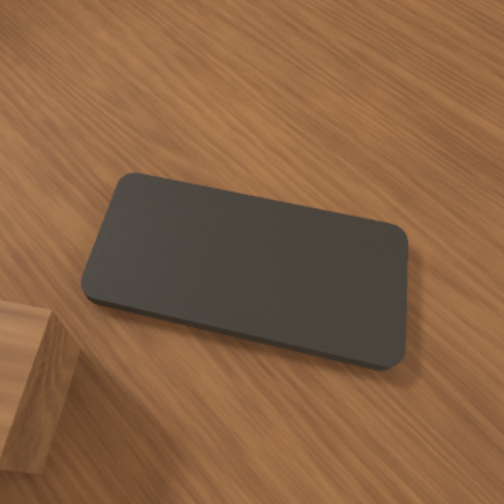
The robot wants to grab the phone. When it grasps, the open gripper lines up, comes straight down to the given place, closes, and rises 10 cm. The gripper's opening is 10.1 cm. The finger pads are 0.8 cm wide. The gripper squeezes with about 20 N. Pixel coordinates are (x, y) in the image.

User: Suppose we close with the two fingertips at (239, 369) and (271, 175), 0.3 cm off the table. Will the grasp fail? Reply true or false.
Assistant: false
